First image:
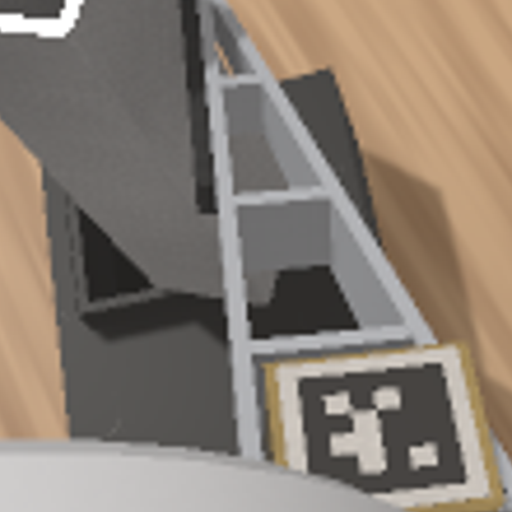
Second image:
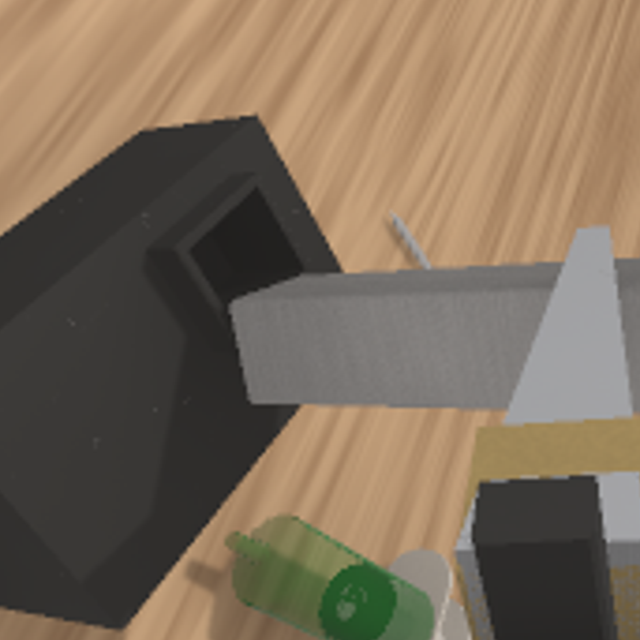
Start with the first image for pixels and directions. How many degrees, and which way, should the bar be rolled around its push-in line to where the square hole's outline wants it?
23.8° counterclockwise.
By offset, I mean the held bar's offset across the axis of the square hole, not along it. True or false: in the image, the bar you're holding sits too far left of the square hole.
False
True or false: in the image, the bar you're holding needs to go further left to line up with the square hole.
True
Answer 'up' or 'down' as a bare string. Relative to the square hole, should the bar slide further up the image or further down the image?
up
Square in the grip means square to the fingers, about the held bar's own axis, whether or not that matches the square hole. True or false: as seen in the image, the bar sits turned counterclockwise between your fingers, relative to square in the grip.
False
